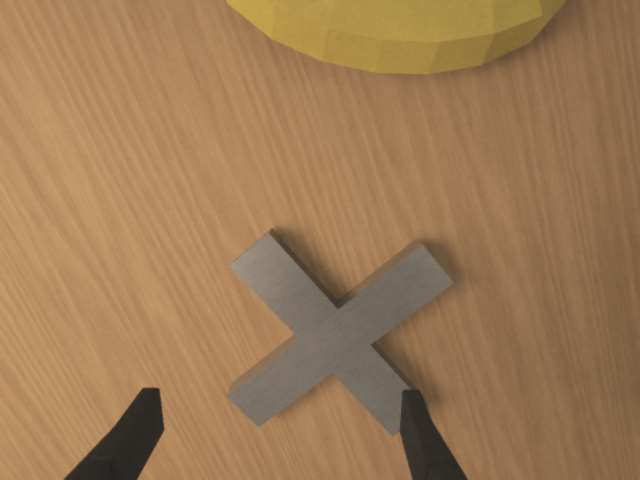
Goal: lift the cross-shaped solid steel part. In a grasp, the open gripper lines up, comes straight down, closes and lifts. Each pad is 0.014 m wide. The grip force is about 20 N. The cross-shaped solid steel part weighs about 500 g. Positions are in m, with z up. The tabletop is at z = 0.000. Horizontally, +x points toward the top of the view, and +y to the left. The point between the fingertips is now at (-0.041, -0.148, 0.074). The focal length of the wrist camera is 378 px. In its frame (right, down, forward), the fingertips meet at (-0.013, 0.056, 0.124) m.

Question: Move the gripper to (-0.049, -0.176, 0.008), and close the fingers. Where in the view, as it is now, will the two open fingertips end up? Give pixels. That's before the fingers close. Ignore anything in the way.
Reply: (274, 334) and (430, 335)

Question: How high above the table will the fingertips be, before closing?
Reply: 0.008 m

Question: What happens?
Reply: It's held firmly, and lifts cleanly.

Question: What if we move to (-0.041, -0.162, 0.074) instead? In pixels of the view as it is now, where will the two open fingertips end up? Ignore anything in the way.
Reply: (203, 409) and (441, 411)

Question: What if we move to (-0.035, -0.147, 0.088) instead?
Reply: (136, 425) and (405, 427)

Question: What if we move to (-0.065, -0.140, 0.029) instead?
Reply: (190, 387) and (360, 388)

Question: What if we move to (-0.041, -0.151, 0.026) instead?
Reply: (212, 336) and (385, 337)
